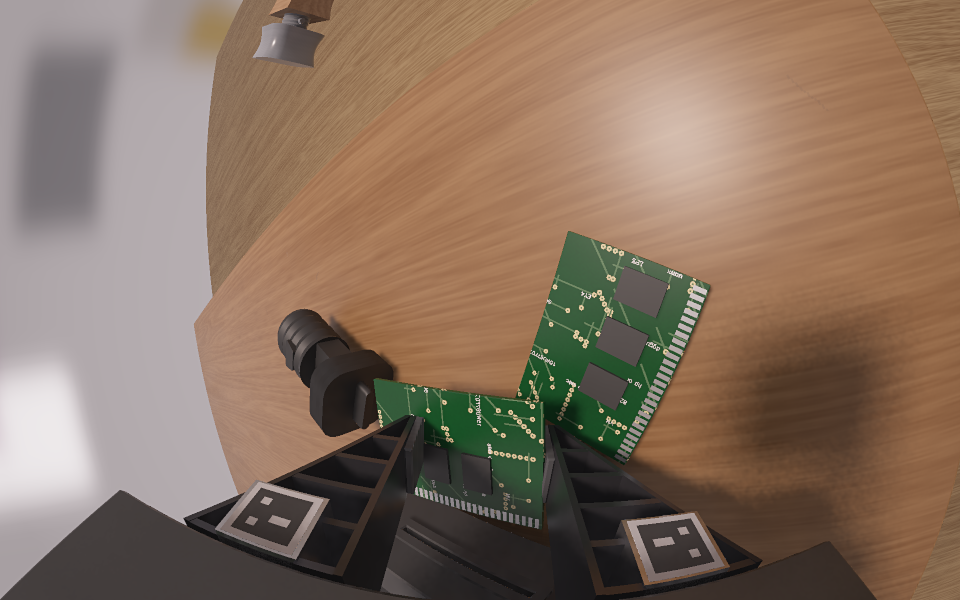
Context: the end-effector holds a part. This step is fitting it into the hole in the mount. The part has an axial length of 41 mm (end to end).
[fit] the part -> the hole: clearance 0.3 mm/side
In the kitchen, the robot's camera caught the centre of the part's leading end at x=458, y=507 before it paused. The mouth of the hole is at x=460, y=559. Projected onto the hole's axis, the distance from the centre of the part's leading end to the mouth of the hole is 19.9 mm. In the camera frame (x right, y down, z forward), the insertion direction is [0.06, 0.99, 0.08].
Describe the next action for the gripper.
Twist the part 11.0° clockwise, as seen from its tail end. Shift the part 0.15 cm to the left and 0.46 cm nearer to the camera. Then push it straight in.

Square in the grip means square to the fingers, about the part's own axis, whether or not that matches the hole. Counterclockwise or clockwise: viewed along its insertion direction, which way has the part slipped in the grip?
It has slipped clockwise in the grip.

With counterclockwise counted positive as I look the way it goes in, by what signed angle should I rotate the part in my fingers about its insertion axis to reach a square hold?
25.7°
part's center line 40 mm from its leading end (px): x=448, y=393
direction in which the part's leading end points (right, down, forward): [0.06, 0.99, 0.08]
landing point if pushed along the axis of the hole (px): x=463, y=550
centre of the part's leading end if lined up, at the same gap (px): x=454, y=516
